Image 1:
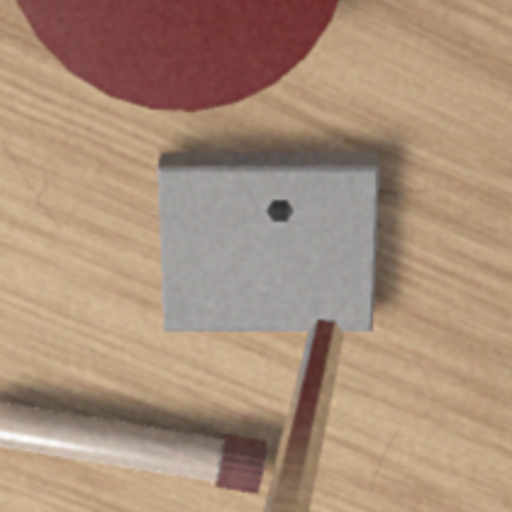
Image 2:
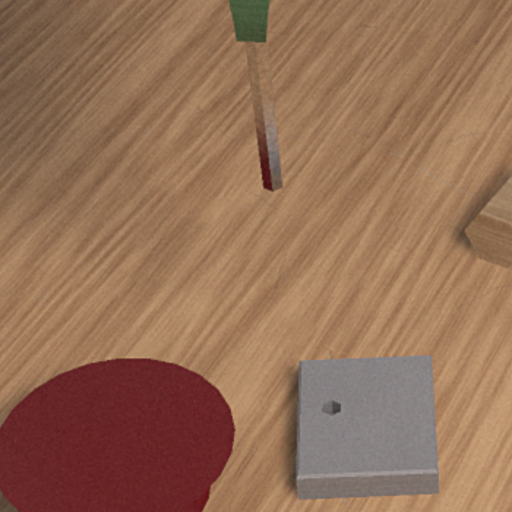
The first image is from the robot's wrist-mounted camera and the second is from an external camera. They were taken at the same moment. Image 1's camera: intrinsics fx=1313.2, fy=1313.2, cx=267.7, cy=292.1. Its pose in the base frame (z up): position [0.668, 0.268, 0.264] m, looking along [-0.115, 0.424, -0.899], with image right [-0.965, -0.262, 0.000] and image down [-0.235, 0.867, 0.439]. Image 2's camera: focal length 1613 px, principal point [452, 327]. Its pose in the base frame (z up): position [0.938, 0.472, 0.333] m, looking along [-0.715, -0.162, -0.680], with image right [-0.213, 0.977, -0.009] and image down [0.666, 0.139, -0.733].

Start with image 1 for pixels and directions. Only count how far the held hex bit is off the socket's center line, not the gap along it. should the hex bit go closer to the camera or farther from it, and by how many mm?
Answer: farther from the camera, 9.9 mm
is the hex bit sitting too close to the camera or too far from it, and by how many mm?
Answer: too close to the camera, 9.9 mm
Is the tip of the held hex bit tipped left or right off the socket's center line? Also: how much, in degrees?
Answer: right, 8°
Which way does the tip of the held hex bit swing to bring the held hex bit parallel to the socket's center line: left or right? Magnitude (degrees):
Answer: left, 8°
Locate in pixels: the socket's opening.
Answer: [280, 210]
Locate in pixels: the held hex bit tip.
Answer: [326, 333]
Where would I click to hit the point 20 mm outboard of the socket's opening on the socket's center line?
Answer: [281, 250]
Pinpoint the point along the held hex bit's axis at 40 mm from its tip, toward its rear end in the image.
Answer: [293, 478]
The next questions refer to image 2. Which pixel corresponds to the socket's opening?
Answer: [331, 407]
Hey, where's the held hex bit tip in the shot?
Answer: [273, 184]
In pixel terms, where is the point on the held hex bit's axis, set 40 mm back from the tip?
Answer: [259, 64]
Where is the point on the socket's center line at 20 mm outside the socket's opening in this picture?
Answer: [327, 356]
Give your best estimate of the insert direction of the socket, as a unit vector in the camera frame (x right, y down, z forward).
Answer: [0.01, 0.73, 0.68]
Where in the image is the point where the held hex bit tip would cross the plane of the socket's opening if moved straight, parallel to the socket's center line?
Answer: [295, 392]
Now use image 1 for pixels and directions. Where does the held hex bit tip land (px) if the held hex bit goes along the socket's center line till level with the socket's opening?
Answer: [312, 164]
